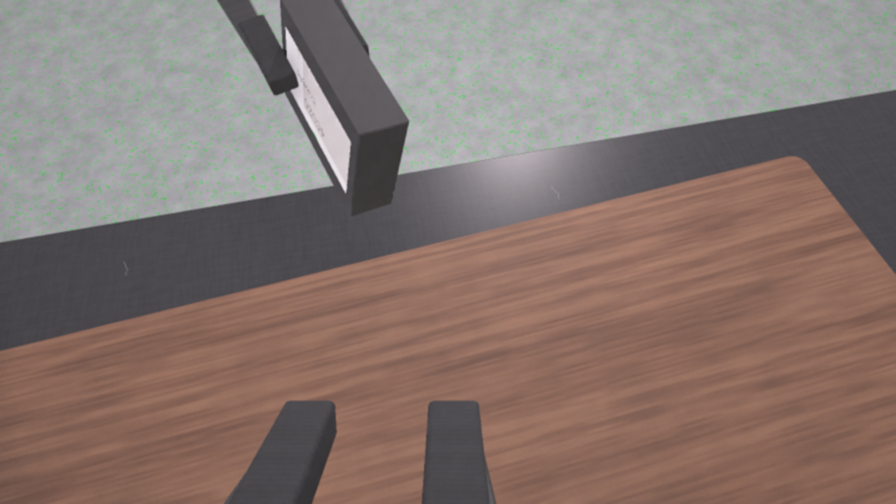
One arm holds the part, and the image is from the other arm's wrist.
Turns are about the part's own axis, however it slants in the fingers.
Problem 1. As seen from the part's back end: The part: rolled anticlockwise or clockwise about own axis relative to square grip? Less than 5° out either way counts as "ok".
anticlockwise
